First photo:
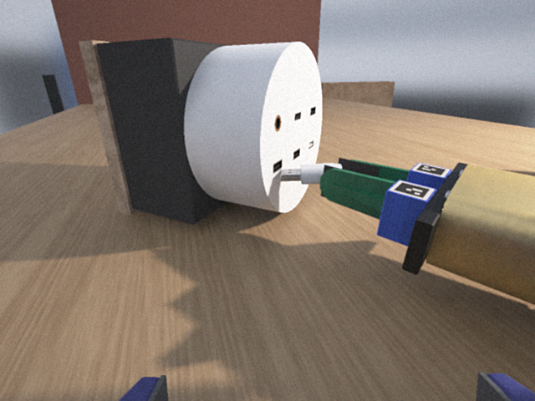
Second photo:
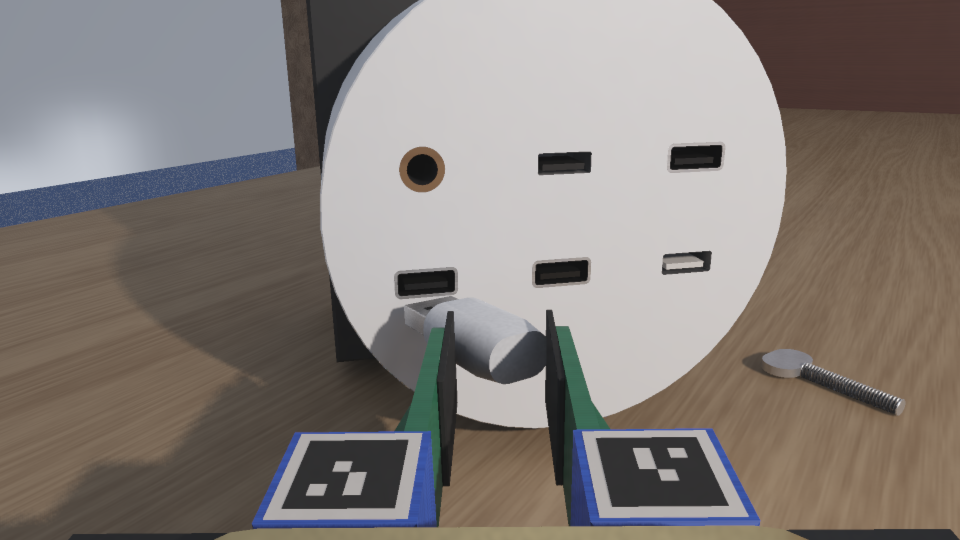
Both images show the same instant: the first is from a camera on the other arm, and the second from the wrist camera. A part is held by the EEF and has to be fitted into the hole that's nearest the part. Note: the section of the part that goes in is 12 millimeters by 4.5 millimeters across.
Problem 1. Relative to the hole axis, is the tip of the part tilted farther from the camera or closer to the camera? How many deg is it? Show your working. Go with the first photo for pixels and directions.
If it were straight, the part would be seen about 67° from end-on
It's seen about 85° from end-on
Its tail end leans 85 - 67 = 18° farther from the camera, so its tip points closer to the camera
So: closer, 18°
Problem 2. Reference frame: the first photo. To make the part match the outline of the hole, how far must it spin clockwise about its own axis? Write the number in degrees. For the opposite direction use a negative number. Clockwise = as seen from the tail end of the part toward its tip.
0
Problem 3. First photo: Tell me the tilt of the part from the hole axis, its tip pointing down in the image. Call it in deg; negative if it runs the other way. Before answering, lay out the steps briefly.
Tip at [281, 175]
20 mm back along its center line: [314, 173]
If it were straight, that would be at [312, 180]
The difference has a component of 6.2 px up in the image
At about 1.71 px/mm, that's 6.2 / 1.71 = 3.6 mm
Its tail end leans asin(3.6 / 20) = 10° that way, so its tip points down in the image
So: 10
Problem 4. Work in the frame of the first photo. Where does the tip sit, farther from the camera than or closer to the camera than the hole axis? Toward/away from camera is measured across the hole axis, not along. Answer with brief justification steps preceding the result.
The first photo: tip at [281, 175], hole at [277, 166]
The second photo: tip at [428, 309], hole at [426, 283]
Let g be the gap along the axis, d the offset away from the first photo's camera, and s the offset downward in the first photo
s ≈ 5.2 mm
In the first photo it looks 2.7 mm out along the axis: 0.92 g + 0.4 d - 0.01 s = 2.7
In the second photo it looks -1.8 mm across the axis (right is positive): 0.78 d - 0.62 s = -1.8
Solving: g = 2.2 mm, d = 1.8 mm
So: farther
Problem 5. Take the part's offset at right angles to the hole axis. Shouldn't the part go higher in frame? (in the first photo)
Yes
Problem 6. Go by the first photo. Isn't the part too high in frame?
No
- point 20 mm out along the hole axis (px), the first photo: [309, 170]
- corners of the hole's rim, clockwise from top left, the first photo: [273, 164], [282, 159], [281, 167], [273, 173]
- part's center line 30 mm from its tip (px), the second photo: [502, 348]
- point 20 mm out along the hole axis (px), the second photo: [440, 316]
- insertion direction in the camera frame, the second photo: [-0.21, -0.30, 0.93]
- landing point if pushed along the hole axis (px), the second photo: [427, 306]
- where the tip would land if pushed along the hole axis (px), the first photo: [277, 174]
